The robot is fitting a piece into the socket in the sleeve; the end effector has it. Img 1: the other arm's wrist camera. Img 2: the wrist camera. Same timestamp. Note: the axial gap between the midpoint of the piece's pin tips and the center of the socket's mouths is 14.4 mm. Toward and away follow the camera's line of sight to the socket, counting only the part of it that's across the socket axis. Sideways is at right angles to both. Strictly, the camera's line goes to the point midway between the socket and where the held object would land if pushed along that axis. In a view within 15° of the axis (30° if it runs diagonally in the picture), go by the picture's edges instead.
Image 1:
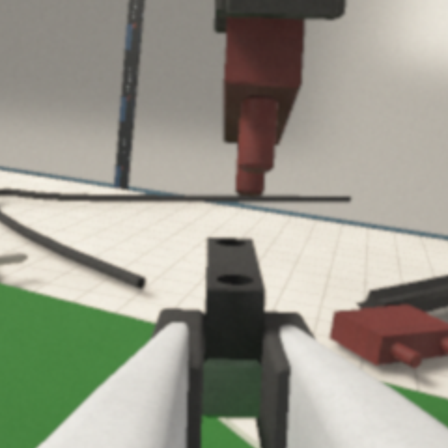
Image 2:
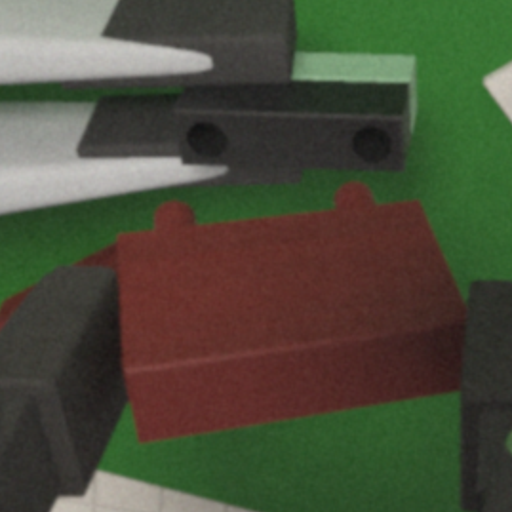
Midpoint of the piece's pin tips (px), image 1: x=252, y=183
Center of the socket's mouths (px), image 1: x=232, y=259
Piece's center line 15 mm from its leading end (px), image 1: x=257, y=100
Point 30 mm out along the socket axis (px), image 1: x=239, y=92
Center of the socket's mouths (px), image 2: x=289, y=142
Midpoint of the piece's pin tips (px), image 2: x=265, y=206
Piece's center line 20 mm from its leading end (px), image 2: x=284, y=286
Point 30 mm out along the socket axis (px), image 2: x=248, y=249
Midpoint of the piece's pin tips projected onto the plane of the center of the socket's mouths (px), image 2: x=283, y=158
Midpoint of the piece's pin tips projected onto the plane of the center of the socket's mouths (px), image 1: x=248, y=261

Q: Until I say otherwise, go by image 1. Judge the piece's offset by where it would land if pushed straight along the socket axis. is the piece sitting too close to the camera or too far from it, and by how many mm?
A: too close to the camera, 1.1 mm

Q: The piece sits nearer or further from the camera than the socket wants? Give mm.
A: Nearer, 1.1 mm.

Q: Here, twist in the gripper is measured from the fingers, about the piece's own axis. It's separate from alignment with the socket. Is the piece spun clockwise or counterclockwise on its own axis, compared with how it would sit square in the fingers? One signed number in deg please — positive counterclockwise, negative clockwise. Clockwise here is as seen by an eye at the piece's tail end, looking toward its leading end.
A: -2.2

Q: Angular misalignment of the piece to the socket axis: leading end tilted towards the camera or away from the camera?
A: Towards

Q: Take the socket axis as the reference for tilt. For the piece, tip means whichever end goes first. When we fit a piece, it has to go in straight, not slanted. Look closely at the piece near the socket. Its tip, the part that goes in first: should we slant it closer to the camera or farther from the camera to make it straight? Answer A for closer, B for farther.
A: B

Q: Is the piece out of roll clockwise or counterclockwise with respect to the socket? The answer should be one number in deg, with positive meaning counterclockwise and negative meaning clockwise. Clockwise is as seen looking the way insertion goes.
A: -1.9

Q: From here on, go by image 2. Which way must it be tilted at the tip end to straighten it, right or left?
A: right

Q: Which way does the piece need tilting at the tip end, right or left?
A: Right

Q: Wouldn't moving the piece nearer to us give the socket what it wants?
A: Yes
